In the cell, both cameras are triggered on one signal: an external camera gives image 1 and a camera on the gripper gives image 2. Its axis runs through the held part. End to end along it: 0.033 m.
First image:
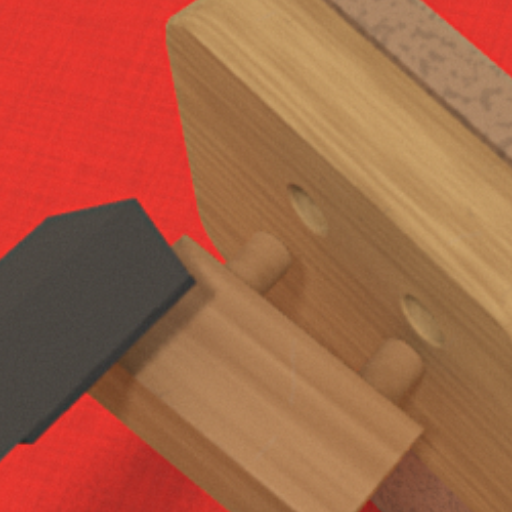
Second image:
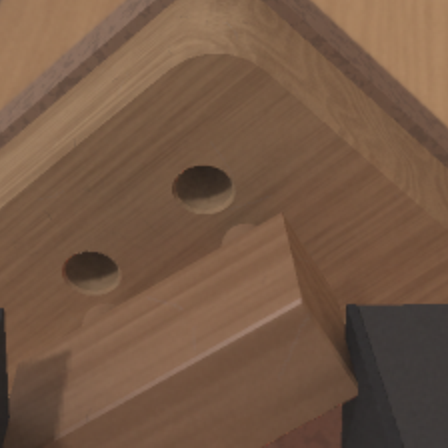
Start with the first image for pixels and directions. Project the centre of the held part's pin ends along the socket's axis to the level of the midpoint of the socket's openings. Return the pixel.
(358, 287)

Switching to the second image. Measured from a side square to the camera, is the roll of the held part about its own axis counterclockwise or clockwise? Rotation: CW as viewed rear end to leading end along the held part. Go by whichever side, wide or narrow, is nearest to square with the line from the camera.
counterclockwise

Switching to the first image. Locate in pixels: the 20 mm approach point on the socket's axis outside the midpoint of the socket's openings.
(254, 347)

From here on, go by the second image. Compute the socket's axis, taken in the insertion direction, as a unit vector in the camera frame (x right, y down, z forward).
[0.04, -0.48, 0.88]

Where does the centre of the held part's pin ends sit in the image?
(175, 283)

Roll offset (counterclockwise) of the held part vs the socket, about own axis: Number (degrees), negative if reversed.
-13

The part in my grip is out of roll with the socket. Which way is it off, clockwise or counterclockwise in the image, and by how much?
Clockwise, by 13°.

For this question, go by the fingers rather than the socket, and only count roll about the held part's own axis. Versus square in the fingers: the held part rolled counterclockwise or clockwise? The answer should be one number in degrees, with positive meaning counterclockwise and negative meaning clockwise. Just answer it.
+32

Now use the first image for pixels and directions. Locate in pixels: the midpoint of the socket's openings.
(363, 264)

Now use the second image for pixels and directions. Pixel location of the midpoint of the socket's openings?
(146, 233)

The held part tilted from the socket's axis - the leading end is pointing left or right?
left

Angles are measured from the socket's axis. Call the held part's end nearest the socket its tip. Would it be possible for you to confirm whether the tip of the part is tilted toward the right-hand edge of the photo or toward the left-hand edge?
It is tilted toward the left-hand edge.

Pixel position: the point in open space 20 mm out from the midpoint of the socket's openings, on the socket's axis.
(134, 339)

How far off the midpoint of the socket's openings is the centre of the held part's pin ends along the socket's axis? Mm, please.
4 mm

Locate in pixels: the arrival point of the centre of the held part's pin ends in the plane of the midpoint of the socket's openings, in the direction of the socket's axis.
(177, 265)

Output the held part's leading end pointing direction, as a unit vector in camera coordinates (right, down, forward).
[-0.02, -0.22, 0.97]

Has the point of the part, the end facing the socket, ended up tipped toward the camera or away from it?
Away from it

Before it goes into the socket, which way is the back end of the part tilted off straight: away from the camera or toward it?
The back end is tilted 16° toward the camera.

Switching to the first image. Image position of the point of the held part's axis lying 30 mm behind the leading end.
(211, 439)

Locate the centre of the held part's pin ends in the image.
(339, 301)

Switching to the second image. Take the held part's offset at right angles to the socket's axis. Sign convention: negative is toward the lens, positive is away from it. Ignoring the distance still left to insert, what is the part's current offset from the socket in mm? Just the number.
6

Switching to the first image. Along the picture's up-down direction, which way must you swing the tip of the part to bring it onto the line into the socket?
Downward

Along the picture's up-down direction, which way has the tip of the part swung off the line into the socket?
Upward
